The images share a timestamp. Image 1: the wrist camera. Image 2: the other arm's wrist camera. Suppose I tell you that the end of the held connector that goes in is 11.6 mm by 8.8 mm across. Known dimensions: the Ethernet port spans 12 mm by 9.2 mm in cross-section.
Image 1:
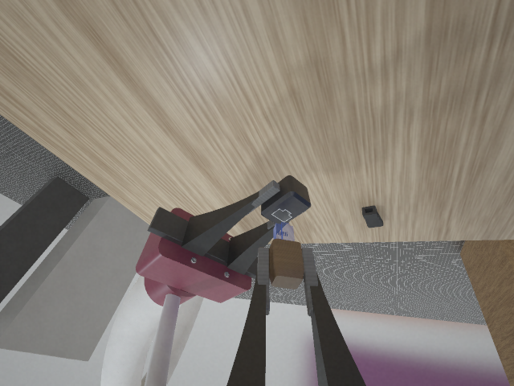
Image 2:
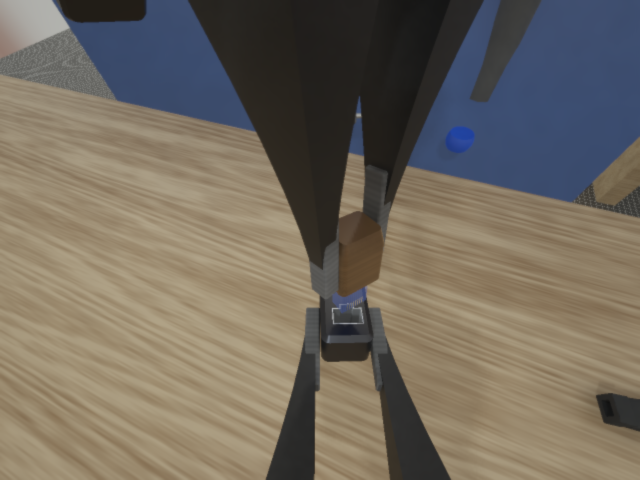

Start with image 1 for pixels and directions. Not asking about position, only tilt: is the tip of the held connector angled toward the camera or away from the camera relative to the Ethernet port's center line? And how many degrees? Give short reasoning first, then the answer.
If it were straight, the held connector would be seen about 52° from end-on
It's seen about 50° from end-on
Its rear end leans 52 - 50 = 2° toward the camera, so its tip points away from the camera
Answer: 2° away
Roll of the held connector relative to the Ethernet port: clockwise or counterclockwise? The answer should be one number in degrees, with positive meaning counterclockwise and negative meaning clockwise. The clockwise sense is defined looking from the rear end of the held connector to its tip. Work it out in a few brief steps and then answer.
Across its tip, its midline runs from (274, 226) to (291, 228)
Matched to the Ethernet port, that would run from (276, 223) to (289, 231)
So it's rolled about 30° counterclockwise
Answer: +30
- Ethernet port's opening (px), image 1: (281, 215)
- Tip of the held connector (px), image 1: (283, 227)
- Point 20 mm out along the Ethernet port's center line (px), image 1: (284, 239)
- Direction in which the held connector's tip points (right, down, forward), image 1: [0.04, -0.66, 0.75]
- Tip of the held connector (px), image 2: (349, 301)
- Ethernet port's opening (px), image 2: (347, 315)
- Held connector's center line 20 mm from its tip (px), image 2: (350, 266)
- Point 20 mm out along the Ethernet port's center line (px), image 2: (351, 285)
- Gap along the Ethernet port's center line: 10.3 mm
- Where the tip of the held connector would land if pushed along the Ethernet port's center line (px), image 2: (347, 315)
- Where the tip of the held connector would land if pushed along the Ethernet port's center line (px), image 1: (281, 215)
